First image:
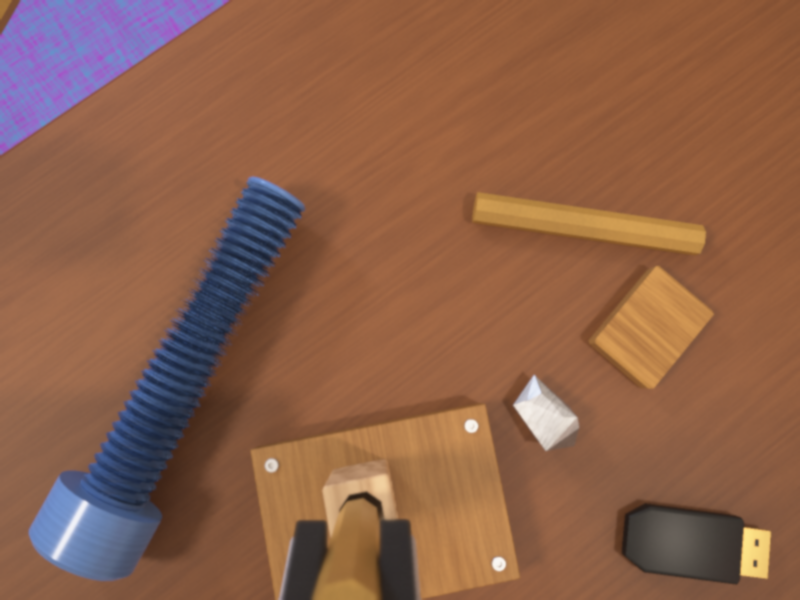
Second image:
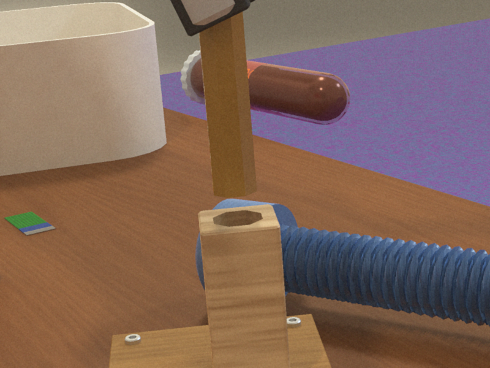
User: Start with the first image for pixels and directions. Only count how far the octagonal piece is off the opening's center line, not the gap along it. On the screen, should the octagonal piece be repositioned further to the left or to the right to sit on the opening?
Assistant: It should be repositioned further to the right.
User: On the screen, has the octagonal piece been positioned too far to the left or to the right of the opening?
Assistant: It has been positioned too far to the left.
